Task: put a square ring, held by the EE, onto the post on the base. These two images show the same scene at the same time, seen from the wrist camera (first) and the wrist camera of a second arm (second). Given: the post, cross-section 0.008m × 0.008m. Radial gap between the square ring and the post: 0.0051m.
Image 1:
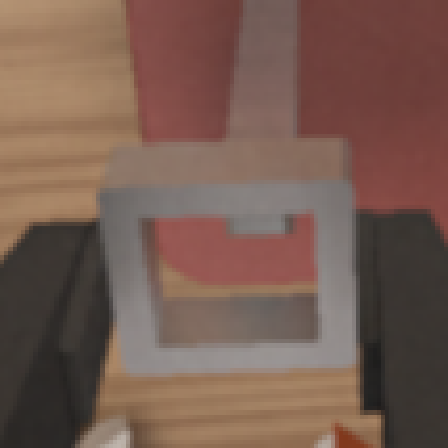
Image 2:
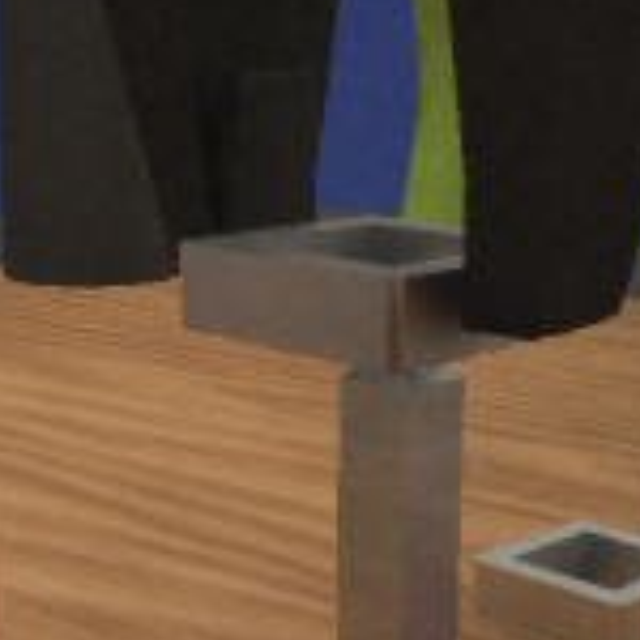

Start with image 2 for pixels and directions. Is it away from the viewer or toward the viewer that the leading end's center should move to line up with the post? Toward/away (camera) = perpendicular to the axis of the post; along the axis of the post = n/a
toward

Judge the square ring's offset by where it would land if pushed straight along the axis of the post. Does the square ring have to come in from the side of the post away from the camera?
Yes
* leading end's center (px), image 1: (237, 234)
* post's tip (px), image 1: (257, 214)
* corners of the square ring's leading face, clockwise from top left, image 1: (107, 143), (350, 135), (354, 317), (134, 325)
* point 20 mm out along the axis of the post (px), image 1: (248, 340)
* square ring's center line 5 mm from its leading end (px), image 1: (234, 264)
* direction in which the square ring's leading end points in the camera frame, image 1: [-0.03, -0.48, 0.88]
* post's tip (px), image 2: (402, 364)
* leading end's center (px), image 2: (380, 329)
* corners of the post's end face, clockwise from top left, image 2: (356, 364), (398, 355), (447, 364), (405, 375)
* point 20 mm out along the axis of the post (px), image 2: (405, 140)
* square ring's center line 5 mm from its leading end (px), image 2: (381, 275)
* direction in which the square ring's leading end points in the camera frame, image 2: [-0.01, 0.97, 0.23]
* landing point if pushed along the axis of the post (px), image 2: (380, 361)
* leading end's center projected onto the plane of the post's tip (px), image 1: (238, 218)
